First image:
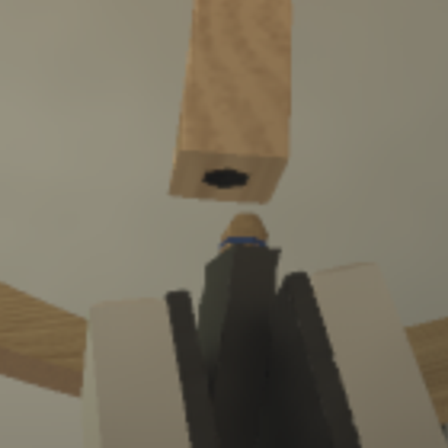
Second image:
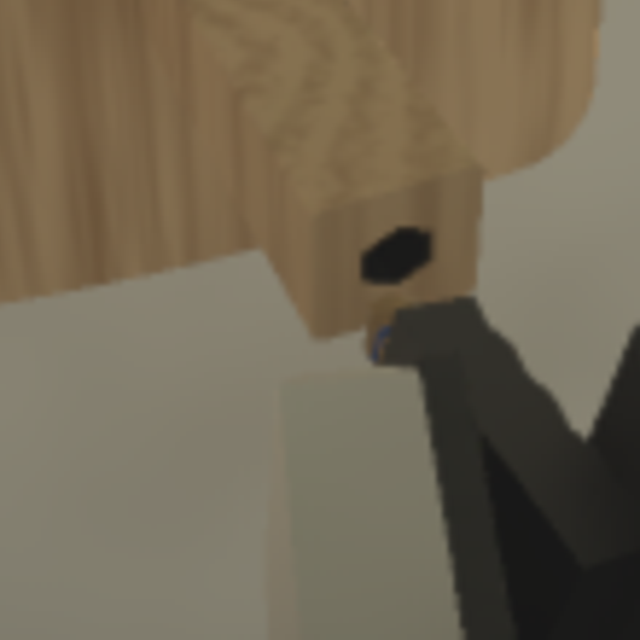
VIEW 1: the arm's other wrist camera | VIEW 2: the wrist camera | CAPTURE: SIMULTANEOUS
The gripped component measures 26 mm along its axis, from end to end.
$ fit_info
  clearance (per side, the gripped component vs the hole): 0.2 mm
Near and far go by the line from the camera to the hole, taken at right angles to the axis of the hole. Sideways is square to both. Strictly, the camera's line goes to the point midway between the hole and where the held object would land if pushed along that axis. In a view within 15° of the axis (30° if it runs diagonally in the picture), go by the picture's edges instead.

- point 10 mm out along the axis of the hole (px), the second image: (468, 358)
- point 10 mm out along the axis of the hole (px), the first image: (215, 264)
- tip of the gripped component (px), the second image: (385, 308)
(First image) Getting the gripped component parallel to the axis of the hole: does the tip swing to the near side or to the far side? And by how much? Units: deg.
2° to the far side
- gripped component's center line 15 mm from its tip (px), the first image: (229, 352)
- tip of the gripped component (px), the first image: (246, 216)
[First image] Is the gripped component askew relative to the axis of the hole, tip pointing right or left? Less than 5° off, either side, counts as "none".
none
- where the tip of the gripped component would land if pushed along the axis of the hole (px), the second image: (358, 266)
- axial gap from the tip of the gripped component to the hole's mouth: 4.1 mm
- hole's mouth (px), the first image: (225, 178)
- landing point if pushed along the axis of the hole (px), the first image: (249, 181)
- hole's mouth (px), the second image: (397, 256)
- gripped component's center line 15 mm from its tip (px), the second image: (501, 471)
